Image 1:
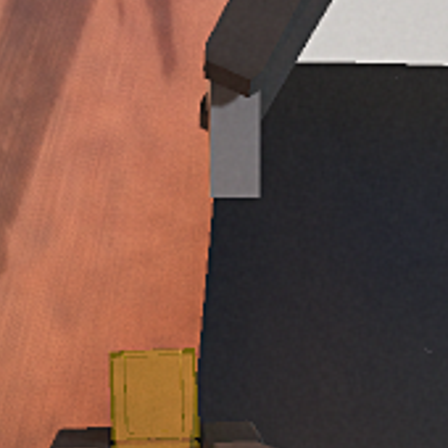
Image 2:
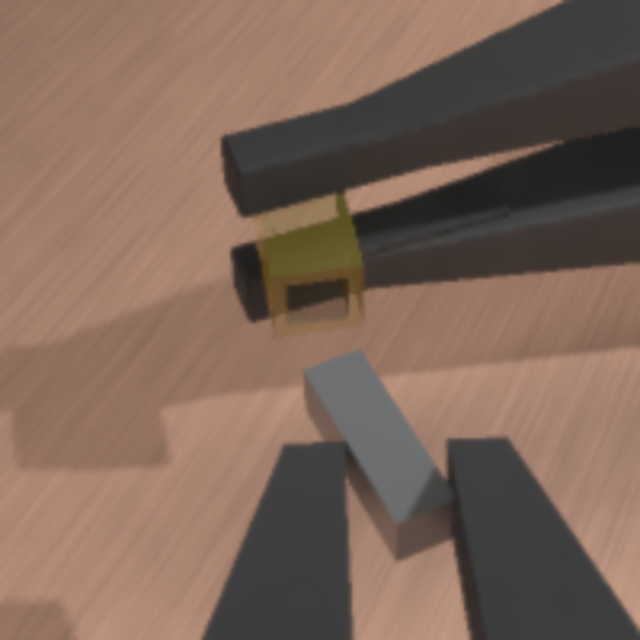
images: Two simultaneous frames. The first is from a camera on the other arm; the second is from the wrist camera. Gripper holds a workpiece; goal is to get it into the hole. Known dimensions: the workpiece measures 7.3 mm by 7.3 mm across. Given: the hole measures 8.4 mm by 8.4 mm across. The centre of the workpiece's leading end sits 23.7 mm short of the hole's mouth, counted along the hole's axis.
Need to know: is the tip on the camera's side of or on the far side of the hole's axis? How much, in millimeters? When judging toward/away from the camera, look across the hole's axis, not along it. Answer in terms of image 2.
Camera's side, 13.4 mm
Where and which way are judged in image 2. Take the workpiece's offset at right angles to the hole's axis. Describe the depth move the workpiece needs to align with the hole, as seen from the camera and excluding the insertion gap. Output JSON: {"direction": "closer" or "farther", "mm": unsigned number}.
{"direction": "farther", "mm": 13.4}
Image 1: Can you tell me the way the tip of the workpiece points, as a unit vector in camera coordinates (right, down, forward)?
[0.00, 0.98, 0.22]
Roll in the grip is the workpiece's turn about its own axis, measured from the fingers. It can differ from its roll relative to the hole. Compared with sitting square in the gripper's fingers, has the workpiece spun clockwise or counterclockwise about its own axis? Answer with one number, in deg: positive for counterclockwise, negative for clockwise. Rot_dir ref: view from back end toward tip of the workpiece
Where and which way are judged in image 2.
1
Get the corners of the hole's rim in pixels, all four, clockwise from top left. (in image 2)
(286, 285), (348, 277), (349, 318), (288, 327)
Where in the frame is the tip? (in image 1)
(232, 197)
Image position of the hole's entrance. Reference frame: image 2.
(318, 302)
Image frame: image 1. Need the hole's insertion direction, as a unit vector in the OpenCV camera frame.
[0.04, 1.00, -0.06]
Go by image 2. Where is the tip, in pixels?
(332, 379)
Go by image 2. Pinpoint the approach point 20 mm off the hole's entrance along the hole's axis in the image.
(343, 421)
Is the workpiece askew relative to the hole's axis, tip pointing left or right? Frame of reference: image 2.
Left
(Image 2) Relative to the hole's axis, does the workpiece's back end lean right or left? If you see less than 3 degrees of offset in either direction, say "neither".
Right
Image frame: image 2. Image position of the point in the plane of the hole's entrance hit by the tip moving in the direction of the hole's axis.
(302, 235)
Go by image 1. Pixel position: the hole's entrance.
(152, 353)
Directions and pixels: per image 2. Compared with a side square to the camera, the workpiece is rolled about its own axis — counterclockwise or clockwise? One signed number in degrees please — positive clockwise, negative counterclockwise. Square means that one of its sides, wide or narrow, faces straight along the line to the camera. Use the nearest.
19
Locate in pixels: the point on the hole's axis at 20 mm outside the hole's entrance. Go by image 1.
(147, 220)
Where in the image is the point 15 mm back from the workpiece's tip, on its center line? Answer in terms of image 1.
(233, 100)
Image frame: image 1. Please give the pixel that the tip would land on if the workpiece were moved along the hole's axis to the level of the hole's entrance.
(240, 350)
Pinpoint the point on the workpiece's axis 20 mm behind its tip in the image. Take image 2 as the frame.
(410, 504)
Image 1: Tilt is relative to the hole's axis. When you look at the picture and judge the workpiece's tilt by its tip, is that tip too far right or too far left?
The tip is too far left.
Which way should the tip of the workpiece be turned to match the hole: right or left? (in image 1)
Right
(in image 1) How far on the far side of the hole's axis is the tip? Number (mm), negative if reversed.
2.4
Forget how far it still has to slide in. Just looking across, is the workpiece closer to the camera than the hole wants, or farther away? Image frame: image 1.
farther away
